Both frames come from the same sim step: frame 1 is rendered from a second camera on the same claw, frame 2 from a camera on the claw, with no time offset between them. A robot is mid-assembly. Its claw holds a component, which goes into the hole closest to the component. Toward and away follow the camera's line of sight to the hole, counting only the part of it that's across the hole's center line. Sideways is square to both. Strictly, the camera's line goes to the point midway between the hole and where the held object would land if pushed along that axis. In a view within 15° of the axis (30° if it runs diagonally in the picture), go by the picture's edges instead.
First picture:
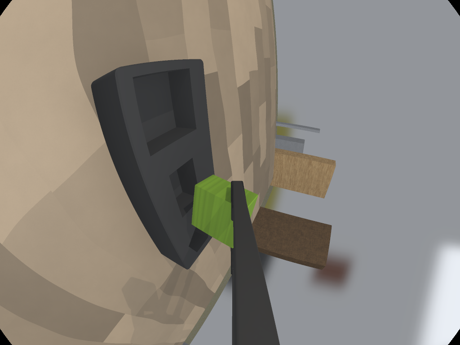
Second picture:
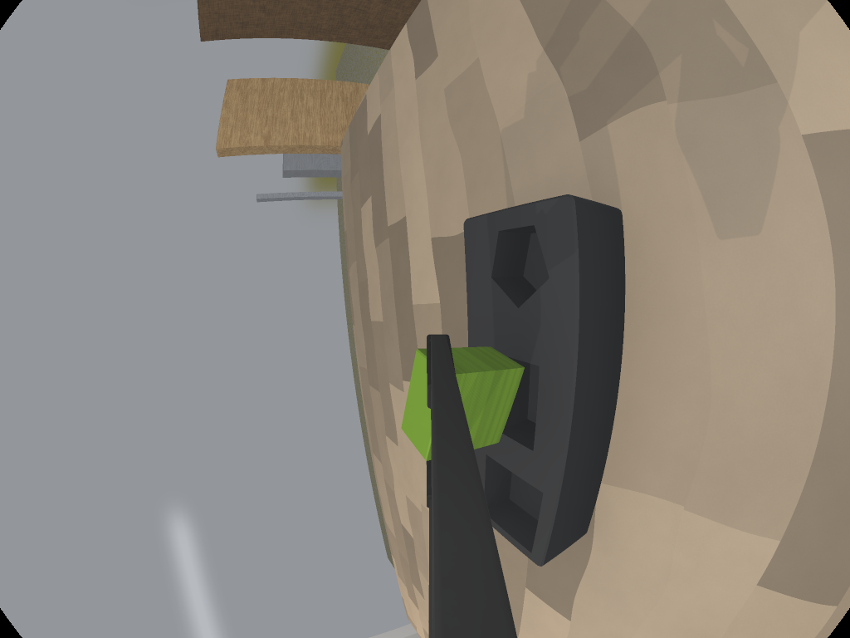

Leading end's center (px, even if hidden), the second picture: (496, 394)

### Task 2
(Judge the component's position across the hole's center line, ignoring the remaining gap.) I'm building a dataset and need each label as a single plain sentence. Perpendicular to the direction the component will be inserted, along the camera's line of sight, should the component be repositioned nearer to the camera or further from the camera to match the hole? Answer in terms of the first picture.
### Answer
It should be repositioned nearer to the camera.

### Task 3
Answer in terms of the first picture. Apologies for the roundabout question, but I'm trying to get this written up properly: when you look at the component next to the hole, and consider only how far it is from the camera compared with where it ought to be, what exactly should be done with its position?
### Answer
Move it closer to the camera
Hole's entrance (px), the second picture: (516, 402)
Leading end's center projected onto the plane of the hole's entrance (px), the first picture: (188, 195)
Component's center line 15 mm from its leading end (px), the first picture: (215, 207)
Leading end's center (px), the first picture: (201, 199)
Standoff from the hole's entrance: 14.0 mm
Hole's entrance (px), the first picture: (186, 188)
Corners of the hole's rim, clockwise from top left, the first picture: (169, 175), (192, 157), (200, 198), (182, 217)
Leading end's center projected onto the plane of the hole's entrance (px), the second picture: (516, 388)
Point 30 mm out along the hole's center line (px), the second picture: (470, 418)
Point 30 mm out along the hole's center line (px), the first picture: (216, 198)
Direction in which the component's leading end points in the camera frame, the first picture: [-0.86, -0.37, 0.36]
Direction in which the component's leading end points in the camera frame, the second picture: [0.86, 0.03, 0.51]

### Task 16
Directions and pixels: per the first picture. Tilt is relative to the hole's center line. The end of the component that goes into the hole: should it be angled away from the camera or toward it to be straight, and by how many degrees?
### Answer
Away from the camera, 4.0°

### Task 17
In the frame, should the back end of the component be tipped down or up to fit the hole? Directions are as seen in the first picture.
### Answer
up

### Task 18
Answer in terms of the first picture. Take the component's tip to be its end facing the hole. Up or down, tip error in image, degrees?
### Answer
Up 8.3°

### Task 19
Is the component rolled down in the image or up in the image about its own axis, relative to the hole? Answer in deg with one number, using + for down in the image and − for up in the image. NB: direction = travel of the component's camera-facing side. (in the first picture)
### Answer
-12.6

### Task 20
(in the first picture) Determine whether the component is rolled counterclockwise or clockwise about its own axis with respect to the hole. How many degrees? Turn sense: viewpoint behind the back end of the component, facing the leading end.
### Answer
12.6° clockwise
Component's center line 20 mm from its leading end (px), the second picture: (464, 399)

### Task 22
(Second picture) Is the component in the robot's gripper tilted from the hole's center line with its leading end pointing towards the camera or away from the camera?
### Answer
Away
